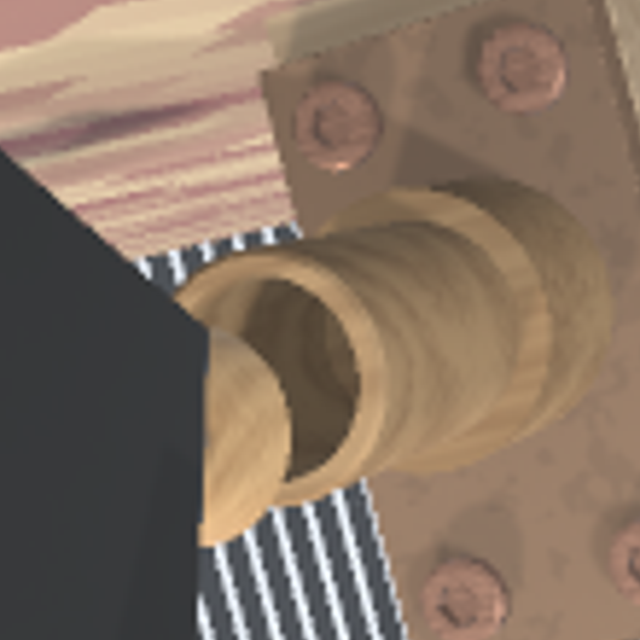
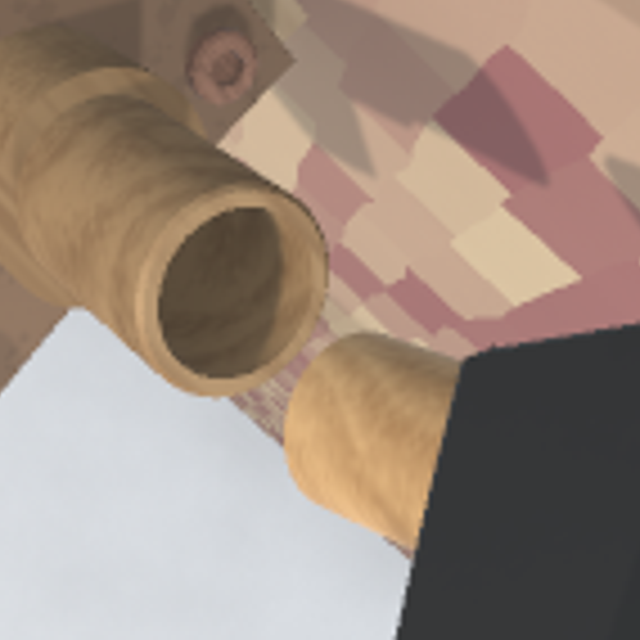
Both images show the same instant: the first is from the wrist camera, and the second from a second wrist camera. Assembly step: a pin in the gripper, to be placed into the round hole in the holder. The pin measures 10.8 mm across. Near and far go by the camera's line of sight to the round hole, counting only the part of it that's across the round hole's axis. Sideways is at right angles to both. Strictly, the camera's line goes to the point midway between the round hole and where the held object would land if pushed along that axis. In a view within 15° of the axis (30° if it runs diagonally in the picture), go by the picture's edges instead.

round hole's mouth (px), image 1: [262, 379]
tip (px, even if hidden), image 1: [202, 437]
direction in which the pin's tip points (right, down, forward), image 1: [0.43, 0.10, 0.90]
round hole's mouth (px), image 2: [237, 294]
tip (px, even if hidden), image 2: [346, 417]
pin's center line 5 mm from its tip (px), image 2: [397, 438]
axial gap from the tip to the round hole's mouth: 14 mm
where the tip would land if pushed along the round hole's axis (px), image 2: [243, 337]
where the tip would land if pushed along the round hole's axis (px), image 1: [313, 398]
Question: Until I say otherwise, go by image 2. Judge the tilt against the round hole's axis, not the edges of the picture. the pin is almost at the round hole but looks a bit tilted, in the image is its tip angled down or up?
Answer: its tip is angled down.
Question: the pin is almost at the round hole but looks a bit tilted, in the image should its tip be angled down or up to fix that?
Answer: its tip should be angled up.
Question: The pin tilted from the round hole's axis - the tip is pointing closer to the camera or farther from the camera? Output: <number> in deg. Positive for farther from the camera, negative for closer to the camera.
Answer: -0.4
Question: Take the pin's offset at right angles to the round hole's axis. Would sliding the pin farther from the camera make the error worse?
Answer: Yes
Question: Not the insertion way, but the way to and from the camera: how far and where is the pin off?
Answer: 2 mm too far from the camera
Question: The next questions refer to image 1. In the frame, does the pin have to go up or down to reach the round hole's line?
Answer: It has to go up in the frame.
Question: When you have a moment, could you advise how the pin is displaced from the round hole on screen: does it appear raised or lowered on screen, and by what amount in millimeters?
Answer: Lowered, 2 mm
